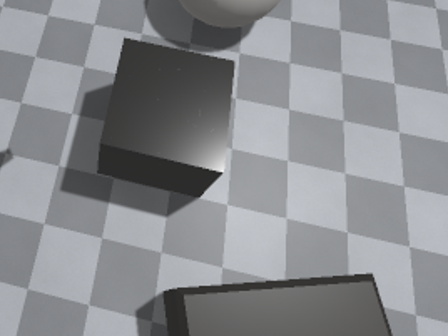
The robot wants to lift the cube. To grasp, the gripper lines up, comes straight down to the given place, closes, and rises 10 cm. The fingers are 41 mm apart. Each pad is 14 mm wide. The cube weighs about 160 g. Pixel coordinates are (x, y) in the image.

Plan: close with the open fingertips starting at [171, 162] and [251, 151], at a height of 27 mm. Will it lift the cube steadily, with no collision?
No
